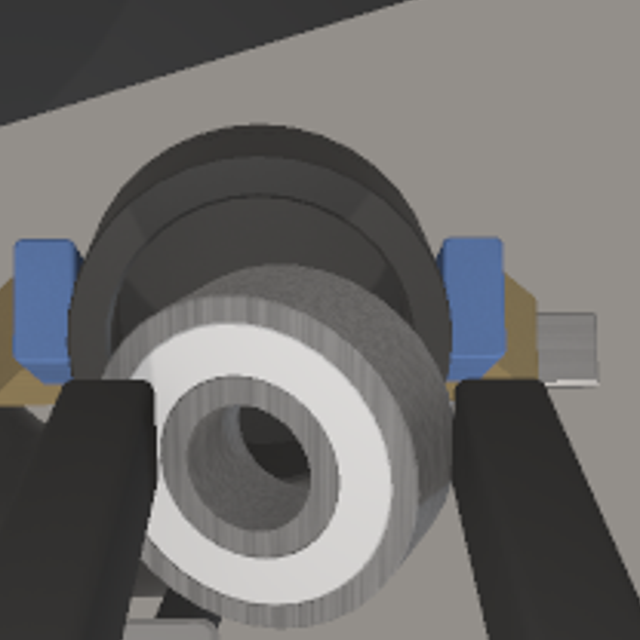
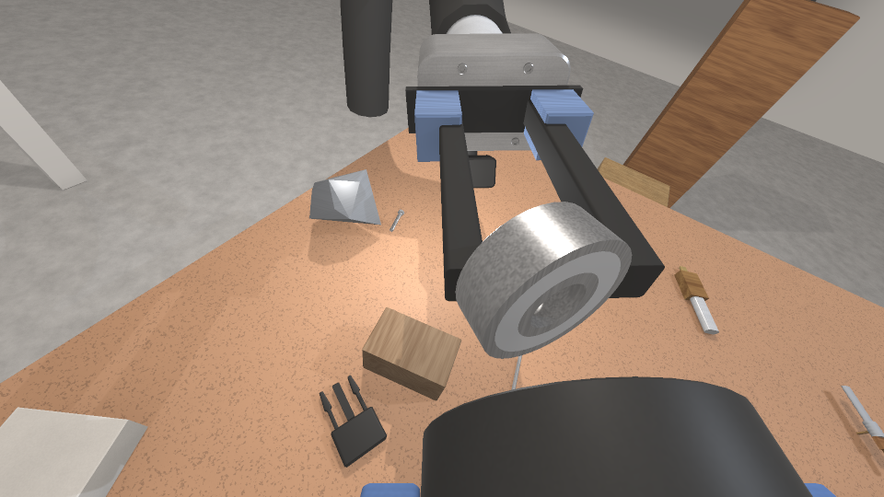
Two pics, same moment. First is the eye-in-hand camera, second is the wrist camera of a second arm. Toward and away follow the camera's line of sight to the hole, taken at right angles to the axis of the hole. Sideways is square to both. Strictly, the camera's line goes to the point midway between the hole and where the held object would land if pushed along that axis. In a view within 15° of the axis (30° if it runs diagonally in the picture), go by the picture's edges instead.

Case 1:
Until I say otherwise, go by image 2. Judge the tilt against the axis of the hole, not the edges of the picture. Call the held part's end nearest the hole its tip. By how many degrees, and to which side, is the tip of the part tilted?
22° to the right

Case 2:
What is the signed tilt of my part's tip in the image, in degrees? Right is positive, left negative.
22°
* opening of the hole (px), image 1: (260,345)
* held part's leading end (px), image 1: (296,427)
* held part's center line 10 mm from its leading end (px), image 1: (265,454)
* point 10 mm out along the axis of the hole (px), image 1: (260,368)
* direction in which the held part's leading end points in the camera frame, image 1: [0.36, -0.35, 0.87]
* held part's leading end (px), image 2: (558,306)
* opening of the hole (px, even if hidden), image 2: (570,435)
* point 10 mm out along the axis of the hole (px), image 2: (557,383)
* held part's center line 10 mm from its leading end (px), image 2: (534,279)
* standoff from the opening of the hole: 28 mm
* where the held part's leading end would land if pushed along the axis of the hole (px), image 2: (597,433)
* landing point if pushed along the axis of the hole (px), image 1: (292,355)

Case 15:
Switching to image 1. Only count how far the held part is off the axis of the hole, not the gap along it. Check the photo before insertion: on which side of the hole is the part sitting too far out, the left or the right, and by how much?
The right, 5 mm

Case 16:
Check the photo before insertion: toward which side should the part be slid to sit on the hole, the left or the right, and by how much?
The left, 5 mm

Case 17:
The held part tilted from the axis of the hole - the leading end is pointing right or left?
right

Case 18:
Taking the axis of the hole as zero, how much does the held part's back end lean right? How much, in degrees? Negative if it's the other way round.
-24
